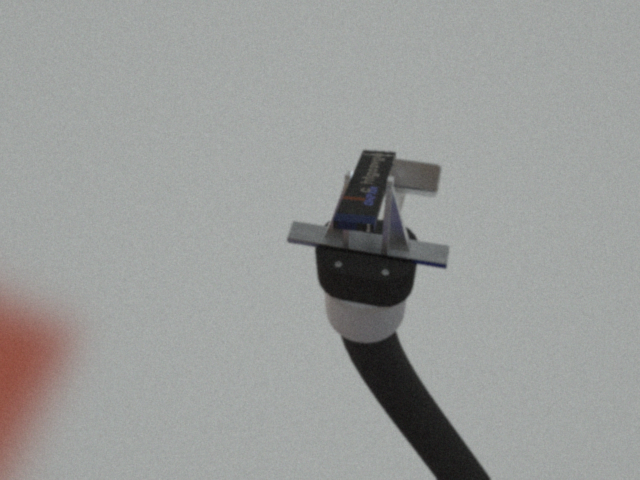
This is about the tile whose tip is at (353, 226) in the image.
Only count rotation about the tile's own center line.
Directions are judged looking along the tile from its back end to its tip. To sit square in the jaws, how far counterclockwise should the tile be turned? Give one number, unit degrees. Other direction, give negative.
4
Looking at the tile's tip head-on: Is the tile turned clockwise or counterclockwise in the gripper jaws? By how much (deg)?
4 degrees counterclockwise
